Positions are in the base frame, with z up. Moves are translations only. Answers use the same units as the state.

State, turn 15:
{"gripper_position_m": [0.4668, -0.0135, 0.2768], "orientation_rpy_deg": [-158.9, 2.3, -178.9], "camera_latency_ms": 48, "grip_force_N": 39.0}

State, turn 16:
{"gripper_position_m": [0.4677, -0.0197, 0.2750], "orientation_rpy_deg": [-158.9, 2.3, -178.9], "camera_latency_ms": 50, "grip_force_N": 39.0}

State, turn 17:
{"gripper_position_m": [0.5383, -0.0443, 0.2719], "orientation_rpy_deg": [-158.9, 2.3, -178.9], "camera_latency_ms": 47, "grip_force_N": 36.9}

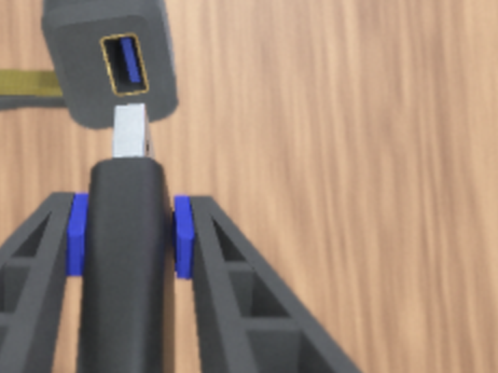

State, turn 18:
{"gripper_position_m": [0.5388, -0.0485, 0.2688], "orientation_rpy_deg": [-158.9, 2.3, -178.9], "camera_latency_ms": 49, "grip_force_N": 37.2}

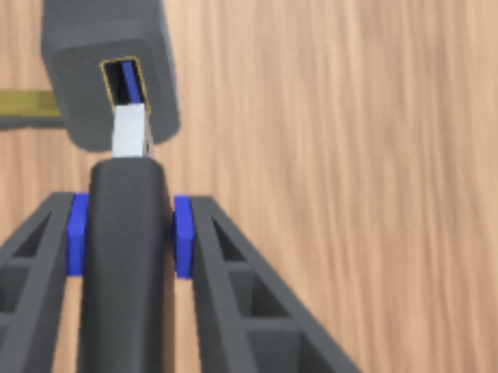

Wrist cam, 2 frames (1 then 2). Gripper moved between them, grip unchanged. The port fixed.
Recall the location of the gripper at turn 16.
[0.4677, -0.0197, 0.2750]

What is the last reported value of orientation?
[-158.9, 2.3, -178.9]

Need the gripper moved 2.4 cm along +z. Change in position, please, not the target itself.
[0.0000, 0.0000, 0.0240]
